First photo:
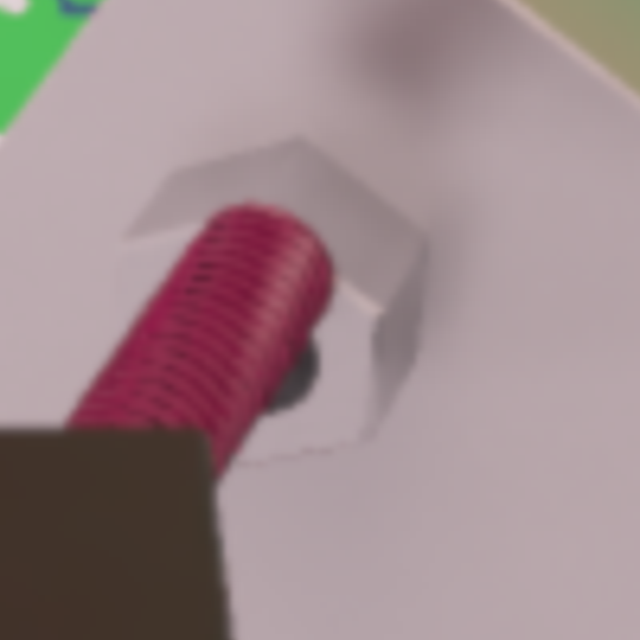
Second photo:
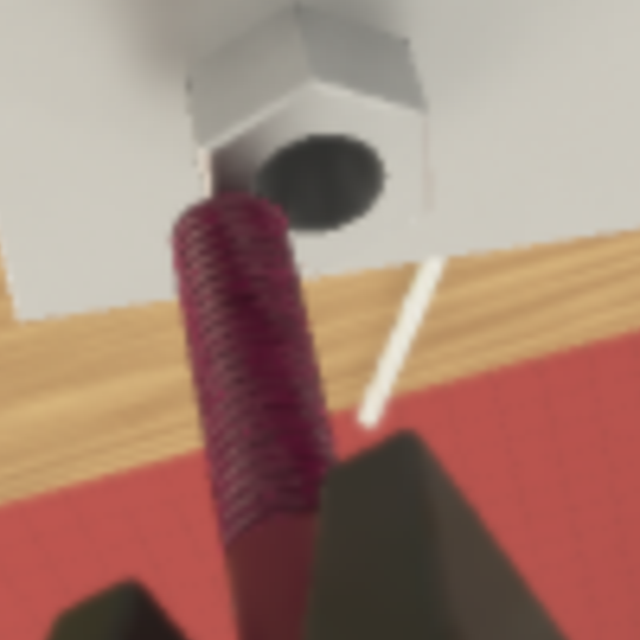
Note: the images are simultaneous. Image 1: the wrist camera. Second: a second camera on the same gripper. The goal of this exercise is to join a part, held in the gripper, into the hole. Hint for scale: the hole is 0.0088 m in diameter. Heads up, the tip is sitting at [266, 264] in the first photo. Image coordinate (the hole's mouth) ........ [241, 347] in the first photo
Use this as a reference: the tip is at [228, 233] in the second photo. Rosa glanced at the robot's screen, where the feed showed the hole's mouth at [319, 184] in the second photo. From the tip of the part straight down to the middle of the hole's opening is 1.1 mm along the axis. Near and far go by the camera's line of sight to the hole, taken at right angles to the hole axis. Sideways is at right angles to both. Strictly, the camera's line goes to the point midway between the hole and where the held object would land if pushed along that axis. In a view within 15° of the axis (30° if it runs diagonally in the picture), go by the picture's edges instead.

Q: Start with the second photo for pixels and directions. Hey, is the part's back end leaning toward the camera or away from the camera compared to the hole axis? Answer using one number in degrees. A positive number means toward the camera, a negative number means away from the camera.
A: 0
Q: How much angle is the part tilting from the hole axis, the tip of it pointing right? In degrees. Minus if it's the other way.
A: 0
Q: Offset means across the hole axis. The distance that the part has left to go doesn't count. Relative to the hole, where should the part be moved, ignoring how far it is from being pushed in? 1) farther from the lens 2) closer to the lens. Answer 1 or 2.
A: 2
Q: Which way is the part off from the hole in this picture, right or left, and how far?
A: Left, 6.5 mm
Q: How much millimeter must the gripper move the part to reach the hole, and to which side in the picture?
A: 6.5 mm to the right
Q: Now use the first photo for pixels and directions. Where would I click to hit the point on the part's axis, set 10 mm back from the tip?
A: [196, 370]
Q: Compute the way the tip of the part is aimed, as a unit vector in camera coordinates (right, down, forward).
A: [0.42, -0.55, 0.72]
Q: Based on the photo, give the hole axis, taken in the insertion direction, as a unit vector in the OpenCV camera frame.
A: [0.42, -0.55, 0.72]
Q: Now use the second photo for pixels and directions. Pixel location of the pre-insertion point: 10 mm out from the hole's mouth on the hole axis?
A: [345, 293]
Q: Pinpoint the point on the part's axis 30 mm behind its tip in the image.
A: [300, 602]
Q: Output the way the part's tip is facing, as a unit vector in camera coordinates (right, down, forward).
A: [-0.18, -0.76, 0.62]
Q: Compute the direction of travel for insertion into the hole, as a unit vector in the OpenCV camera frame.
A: [-0.18, -0.76, 0.62]
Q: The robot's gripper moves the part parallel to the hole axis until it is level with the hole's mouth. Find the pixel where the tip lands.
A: [226, 221]
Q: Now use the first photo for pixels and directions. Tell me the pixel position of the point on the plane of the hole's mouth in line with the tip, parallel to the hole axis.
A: [274, 253]
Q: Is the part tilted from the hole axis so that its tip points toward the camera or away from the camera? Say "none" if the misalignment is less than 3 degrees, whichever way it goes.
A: none
